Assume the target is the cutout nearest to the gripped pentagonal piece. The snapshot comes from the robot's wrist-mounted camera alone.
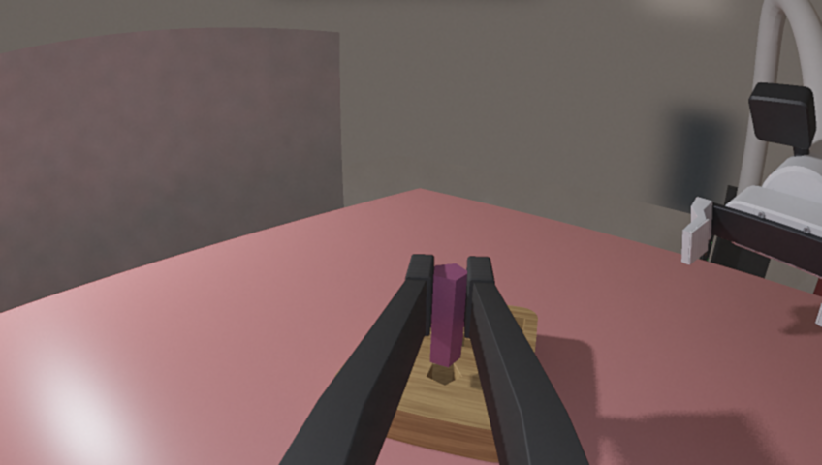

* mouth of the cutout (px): (444, 372)
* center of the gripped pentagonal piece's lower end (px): (444, 356)
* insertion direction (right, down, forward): [0.00, 0.94, 0.35]
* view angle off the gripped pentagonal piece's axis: 50°
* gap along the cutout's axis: 10.7 mm
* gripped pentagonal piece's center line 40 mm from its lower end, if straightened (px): (448, 276)
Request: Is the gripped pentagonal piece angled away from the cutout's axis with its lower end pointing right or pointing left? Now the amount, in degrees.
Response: left, 1°
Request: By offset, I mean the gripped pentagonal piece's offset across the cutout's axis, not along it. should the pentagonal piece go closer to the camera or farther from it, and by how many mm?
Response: farther from the camera, 1.4 mm
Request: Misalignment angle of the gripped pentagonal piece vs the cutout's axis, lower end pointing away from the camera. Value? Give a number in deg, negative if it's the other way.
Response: 2
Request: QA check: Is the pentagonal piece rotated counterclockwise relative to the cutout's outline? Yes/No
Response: Yes
